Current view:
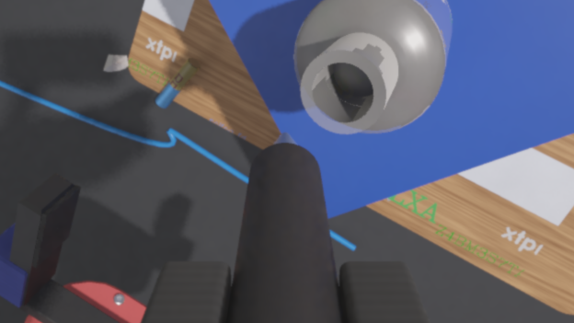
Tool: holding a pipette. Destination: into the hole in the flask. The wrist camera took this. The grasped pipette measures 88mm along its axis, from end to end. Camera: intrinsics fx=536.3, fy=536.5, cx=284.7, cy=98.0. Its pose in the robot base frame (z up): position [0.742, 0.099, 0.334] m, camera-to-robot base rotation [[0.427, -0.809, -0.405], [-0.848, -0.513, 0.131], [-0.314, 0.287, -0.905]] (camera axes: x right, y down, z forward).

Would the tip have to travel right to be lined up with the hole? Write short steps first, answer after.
Tip at x=285, y=136, hole at x=342, y=93
Gap along the axis ≈ 7.5 mm
Pushed straight in, it lands at x=294, y=126
Its miss has a component of 47.8 px left
Scale that way ≈ 3.78 px/mm
Offset = 47.8 / 3.78 = 12.6 mm
=> Yes

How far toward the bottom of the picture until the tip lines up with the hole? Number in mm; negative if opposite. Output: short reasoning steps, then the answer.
Tip at x=285, y=136, hole at x=342, y=93
Gap along the axis ≈ 7.5 mm
Pushed straight in, it lands at x=294, y=126
Its miss has a component of 38.7 px toward the bottom of the picture
Scale that way ≈ 3.68 px/mm
Offset = 38.7 / 3.68 = 10.5 mm
=> -10.5

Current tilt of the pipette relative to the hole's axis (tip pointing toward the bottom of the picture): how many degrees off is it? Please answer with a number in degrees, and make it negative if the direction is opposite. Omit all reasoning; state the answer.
2

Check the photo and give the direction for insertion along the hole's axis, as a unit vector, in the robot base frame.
[0.00, 0.00, -1.00]

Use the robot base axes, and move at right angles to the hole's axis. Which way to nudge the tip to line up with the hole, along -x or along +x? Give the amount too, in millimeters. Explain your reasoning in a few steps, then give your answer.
Move right ≈ 12.6 mm, along [0.45, -0.89, 0.00]
Move toward the bottom of the picture ≈ -10.5 mm, along [-0.89, -0.45, 0.00]
x: 12.6 × 0.45 + -10.5 × -0.89 = 15.0 mm
=> +x, 15.0 mm

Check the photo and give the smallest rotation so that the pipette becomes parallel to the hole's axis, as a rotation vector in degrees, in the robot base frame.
[-15, -10, 0]

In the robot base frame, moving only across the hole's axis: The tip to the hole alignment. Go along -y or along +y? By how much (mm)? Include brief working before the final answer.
Move right ≈ 12.6 mm, along [0.45, -0.89, 0.00]
Move toward the bottom of the picture ≈ -10.5 mm, along [-0.89, -0.45, 0.00]
y: 12.6 × -0.89 + -10.5 × -0.45 = -6.5 mm
=> -y, 6.5 mm

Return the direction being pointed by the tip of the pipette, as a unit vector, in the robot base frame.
[-0.17, 0.27, -0.95]
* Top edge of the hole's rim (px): x=343, y=62
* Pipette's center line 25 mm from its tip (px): x=285, y=177
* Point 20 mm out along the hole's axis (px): x=322, y=118
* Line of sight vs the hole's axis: 21 deg
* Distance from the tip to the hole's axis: 16.5 mm
